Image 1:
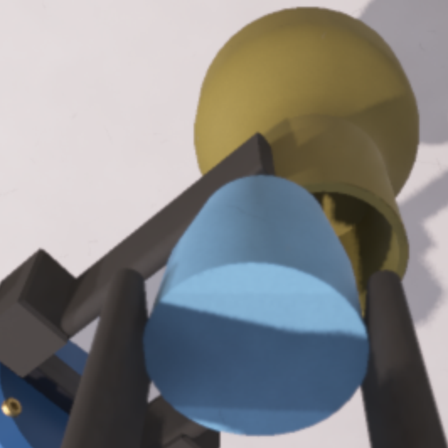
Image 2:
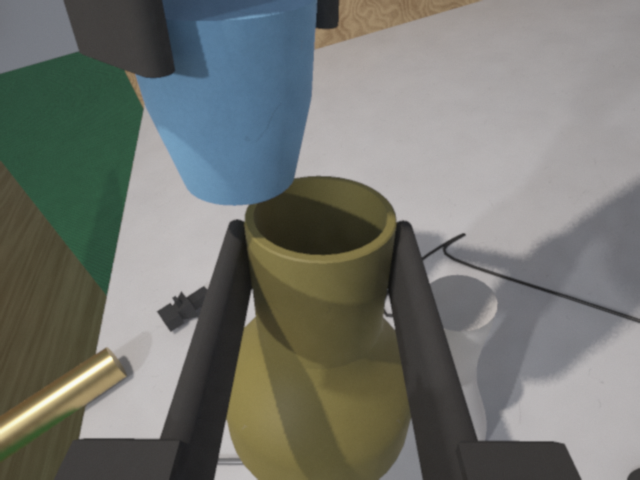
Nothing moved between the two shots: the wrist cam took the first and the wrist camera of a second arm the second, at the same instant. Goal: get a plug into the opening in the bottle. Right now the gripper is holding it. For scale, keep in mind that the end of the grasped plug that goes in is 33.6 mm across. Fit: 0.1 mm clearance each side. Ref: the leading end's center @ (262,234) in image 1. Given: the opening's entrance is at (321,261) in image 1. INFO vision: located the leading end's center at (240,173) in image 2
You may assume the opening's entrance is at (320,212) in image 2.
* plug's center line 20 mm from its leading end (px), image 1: (259,293)
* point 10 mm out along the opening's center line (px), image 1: (325,285)
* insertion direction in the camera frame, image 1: [0.01, -0.58, 0.82]
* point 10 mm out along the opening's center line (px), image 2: (320,178)
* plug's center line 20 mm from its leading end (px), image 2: (229,89)
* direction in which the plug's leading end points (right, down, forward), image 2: [-0.01, 0.76, 0.65]
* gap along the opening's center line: 1.21 cm
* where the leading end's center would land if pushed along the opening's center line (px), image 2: (245,215)
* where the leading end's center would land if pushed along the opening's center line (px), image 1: (262,206)
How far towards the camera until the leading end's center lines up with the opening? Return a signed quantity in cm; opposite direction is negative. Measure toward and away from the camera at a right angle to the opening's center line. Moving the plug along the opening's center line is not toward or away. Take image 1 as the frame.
-1.47
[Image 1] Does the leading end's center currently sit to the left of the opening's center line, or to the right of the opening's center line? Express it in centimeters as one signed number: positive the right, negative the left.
-1.19
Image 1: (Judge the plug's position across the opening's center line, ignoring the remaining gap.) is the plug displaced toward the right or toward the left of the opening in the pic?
toward the left
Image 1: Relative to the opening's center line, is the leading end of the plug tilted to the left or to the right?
right
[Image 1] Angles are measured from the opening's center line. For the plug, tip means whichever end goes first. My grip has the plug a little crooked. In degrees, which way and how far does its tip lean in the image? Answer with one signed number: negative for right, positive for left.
-2°
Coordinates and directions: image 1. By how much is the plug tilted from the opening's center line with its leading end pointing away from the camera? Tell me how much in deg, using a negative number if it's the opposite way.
-1
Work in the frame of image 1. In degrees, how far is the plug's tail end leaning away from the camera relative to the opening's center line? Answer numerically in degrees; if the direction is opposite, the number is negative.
1
